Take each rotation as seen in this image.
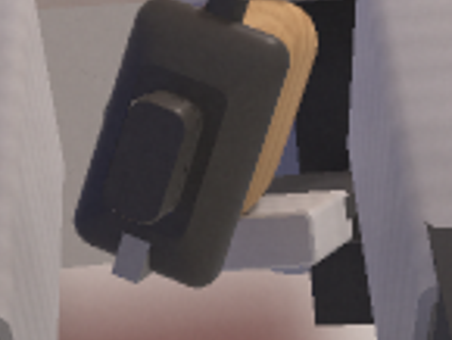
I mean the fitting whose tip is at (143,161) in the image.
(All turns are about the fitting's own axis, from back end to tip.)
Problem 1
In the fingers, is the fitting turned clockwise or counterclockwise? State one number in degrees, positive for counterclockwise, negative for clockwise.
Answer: -25.9
